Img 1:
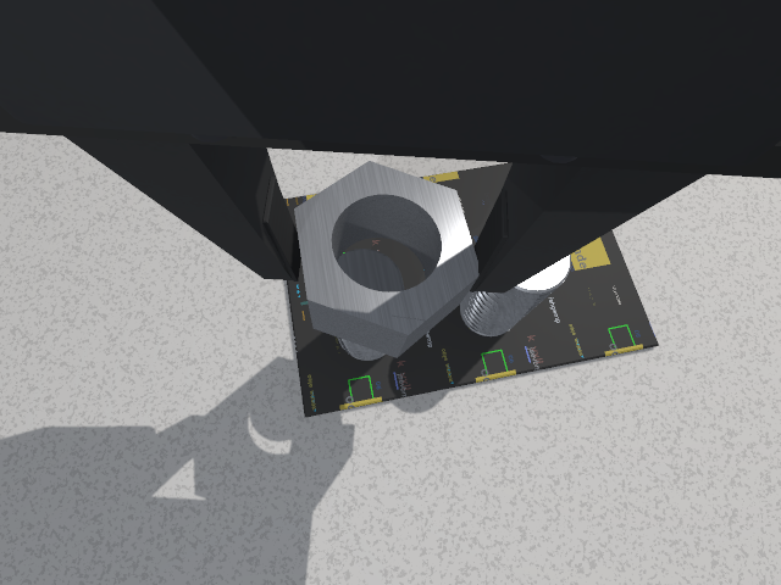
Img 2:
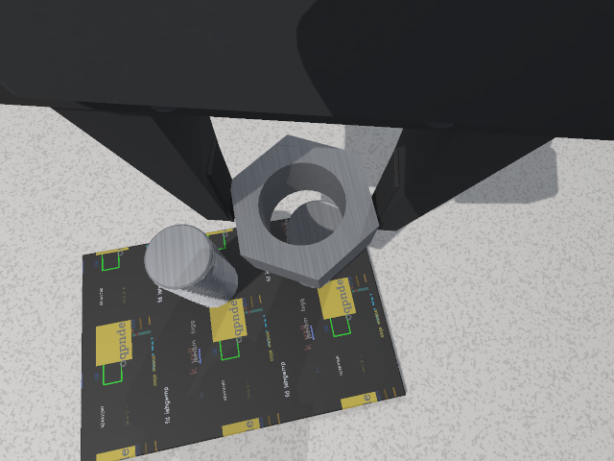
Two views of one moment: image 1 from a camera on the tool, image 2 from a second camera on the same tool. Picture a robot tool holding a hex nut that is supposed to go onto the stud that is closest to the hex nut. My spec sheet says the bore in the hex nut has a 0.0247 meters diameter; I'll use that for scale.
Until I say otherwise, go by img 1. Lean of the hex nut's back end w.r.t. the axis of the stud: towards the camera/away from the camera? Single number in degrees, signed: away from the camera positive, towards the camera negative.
3

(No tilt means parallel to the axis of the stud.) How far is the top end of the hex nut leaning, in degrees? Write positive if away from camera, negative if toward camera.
+3°

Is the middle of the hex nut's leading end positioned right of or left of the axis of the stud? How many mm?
right, 4.9 mm

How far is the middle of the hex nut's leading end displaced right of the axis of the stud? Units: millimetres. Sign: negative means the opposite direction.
4.9
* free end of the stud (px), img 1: [362, 285]
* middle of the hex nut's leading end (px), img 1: [379, 278]
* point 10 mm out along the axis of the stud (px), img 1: [360, 271]
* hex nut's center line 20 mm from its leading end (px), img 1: [387, 241]
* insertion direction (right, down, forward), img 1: [-0.02, 0.32, 0.95]
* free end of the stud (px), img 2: [319, 229]
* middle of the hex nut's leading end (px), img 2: [306, 224]
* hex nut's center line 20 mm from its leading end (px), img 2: [301, 203]
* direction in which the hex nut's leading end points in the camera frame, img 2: [0.06, 0.27, 0.96]
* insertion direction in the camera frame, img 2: [-0.02, 0.32, 0.95]
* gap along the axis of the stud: 5.3 mm
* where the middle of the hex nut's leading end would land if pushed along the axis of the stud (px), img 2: [305, 229]
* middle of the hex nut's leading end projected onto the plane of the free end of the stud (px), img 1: [379, 285]
